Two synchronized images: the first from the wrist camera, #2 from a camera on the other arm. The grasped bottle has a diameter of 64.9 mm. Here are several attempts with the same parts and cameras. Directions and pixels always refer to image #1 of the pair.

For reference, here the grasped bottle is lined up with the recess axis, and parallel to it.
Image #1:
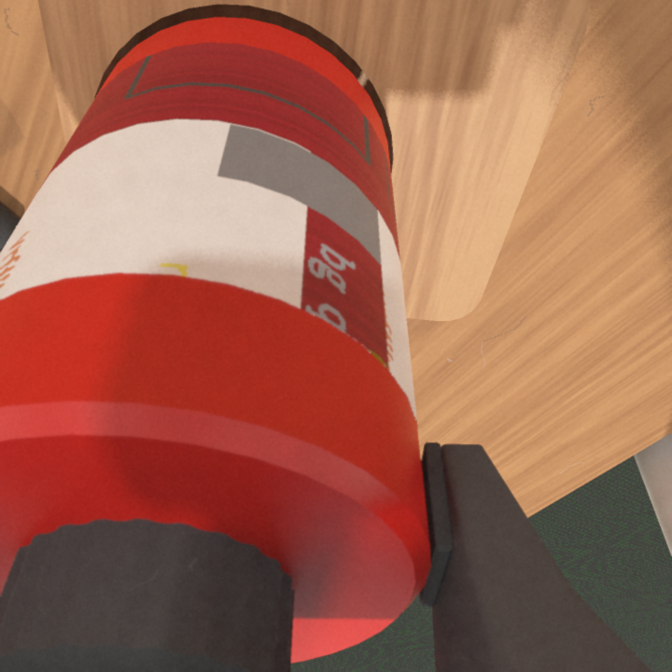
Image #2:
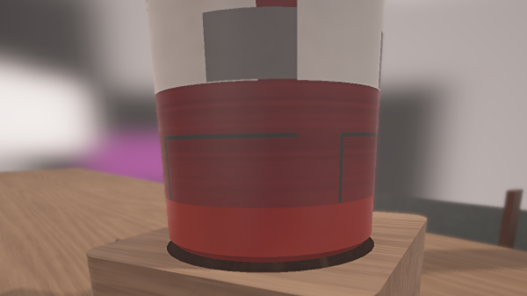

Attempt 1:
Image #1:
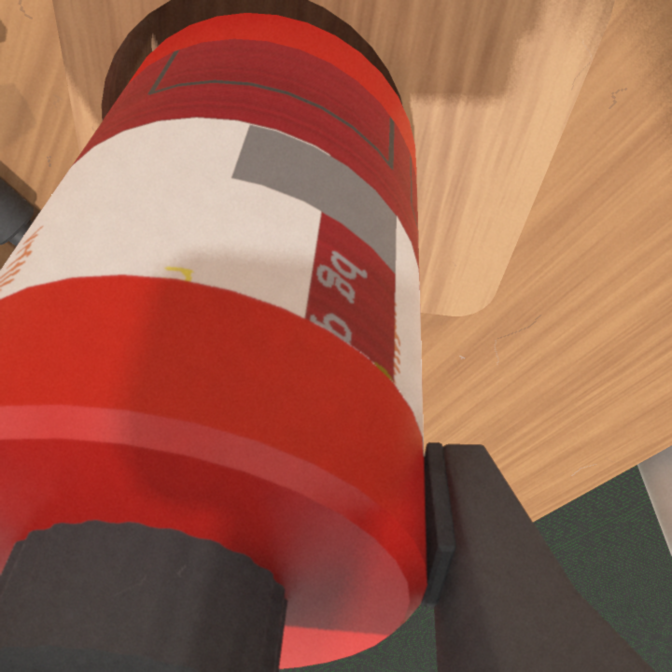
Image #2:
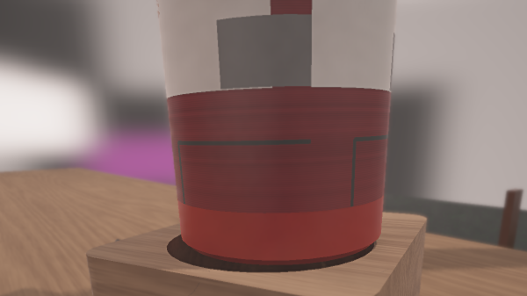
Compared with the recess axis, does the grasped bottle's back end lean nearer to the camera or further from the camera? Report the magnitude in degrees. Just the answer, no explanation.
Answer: further, 1°

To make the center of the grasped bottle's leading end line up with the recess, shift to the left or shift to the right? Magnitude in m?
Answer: left, 0.0035 m

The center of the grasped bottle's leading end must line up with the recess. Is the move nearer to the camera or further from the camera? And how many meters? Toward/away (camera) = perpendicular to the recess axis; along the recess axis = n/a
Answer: nearer, 0.0017 m
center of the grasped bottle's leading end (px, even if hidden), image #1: [269, 164]
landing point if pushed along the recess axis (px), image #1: [270, 160]

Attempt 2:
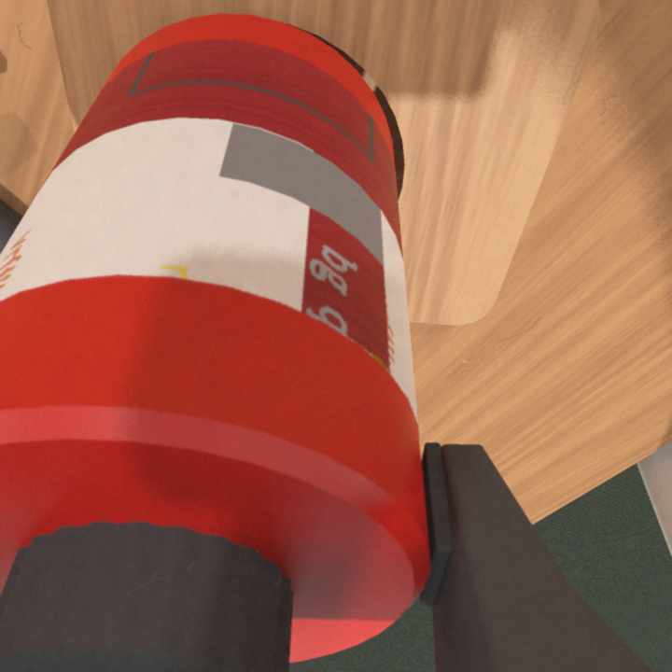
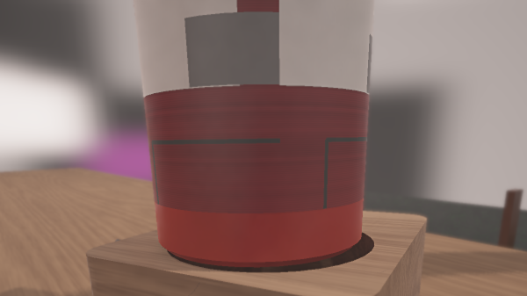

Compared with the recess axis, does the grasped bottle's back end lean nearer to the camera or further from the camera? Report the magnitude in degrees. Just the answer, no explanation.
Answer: 0°

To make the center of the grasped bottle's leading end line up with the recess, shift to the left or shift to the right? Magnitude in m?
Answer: right, 0.0023 m

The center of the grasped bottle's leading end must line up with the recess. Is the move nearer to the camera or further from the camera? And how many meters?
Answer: further, 0.0022 m
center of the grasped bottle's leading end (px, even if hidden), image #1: [247, 164]
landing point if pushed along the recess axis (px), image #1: [248, 162]
